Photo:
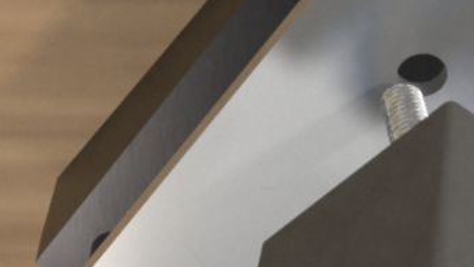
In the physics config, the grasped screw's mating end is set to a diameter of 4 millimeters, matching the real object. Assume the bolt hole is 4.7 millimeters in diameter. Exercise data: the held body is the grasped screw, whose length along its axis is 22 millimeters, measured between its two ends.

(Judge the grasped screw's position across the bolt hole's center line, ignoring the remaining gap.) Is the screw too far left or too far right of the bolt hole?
left

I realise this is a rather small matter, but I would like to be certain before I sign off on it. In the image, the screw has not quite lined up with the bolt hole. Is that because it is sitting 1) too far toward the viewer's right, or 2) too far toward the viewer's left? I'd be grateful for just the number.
2

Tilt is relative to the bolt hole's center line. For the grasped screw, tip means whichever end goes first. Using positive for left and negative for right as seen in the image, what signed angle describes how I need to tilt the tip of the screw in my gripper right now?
-5°

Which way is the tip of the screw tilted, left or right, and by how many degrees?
Left, 5 degrees

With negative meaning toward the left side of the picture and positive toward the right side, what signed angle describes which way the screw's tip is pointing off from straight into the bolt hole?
-5°

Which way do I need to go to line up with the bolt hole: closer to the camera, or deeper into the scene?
Closer to the camera.

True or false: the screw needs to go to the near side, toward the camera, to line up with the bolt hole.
True
